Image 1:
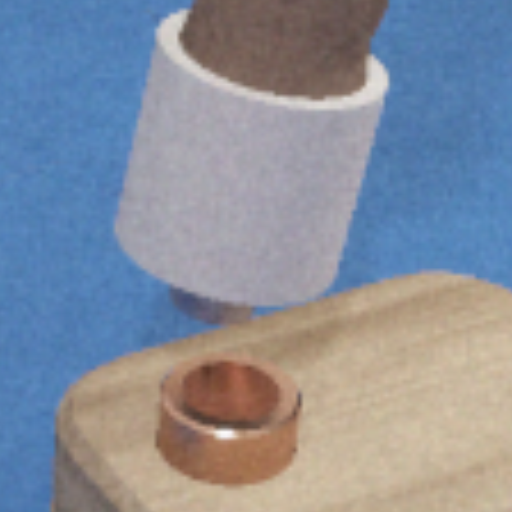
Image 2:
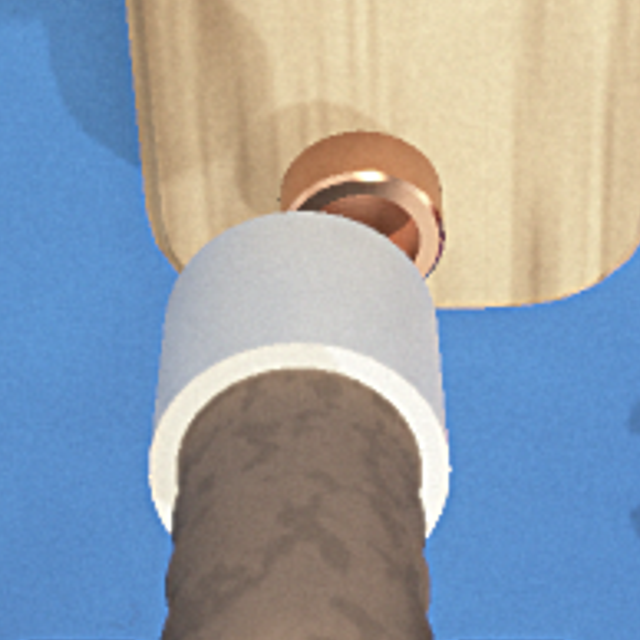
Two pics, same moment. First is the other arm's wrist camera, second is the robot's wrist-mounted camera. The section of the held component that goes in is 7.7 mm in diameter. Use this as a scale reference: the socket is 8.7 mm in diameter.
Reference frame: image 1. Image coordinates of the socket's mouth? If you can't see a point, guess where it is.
(231, 390)

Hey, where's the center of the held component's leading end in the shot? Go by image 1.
(211, 303)

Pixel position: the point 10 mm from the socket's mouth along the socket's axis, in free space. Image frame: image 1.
(241, 295)

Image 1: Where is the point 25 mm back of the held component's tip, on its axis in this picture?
(277, 40)

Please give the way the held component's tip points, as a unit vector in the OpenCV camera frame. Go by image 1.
[-0.19, 0.85, 0.50]

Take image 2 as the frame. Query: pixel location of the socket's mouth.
(362, 242)

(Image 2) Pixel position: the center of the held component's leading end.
(301, 293)

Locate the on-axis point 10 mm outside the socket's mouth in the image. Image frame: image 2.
(365, 326)

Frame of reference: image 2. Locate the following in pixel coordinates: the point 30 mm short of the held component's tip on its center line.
(298, 530)

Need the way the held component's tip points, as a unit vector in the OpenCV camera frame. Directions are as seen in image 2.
[0.01, -0.45, 0.89]

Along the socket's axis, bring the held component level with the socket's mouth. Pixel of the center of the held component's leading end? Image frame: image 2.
(300, 241)

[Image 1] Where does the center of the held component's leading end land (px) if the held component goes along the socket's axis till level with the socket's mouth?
(205, 362)

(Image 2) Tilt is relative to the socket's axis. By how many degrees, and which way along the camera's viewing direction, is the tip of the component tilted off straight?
9° away from the camera

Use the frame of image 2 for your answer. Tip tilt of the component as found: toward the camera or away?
As found, the tip is tilted 9° away from the camera.

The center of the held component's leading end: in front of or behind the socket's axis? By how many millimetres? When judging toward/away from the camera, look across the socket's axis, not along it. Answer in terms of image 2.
in front, 0.1 mm

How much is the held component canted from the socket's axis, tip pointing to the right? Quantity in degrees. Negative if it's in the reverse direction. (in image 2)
0
